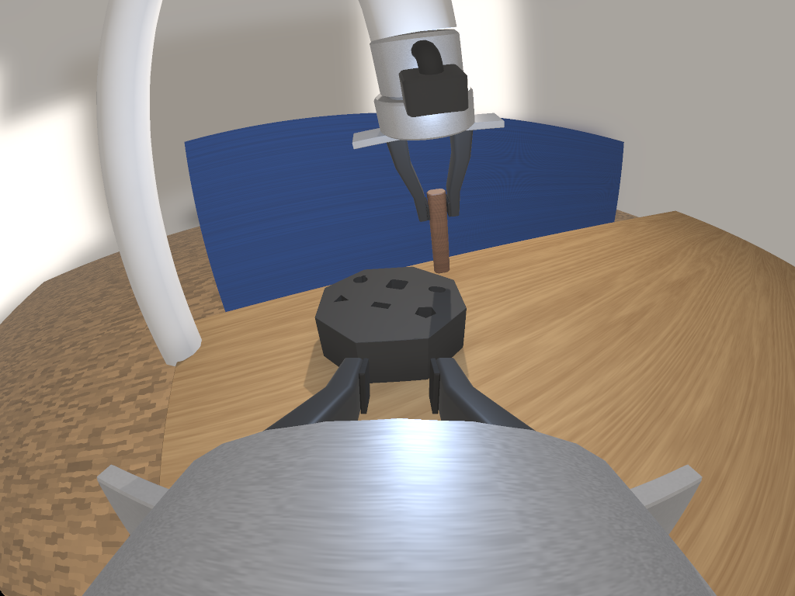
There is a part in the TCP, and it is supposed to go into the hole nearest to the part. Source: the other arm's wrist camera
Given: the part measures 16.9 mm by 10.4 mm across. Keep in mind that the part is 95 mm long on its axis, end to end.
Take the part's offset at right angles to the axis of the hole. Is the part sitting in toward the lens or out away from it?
out
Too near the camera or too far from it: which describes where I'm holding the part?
Too far from it.
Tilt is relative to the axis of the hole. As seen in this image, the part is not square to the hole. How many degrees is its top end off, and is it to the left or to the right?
4 degrees, to the left
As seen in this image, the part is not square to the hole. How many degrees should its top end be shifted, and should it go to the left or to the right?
4 degrees, to the right
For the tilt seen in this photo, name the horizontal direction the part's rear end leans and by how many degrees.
Left, 4°
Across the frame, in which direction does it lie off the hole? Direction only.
right
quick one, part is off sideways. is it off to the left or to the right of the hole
to the right
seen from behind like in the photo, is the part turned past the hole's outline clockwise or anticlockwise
anticlockwise
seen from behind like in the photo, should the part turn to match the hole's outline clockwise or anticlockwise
clockwise
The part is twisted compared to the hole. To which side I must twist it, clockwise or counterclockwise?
Clockwise
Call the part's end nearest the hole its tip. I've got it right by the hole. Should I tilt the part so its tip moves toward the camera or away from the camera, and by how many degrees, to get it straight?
Tip toward the camera, 18°
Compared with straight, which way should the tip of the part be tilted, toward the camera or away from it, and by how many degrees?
Toward the camera, 18°
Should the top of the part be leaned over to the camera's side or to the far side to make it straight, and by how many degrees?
To the far side, 18 degrees.
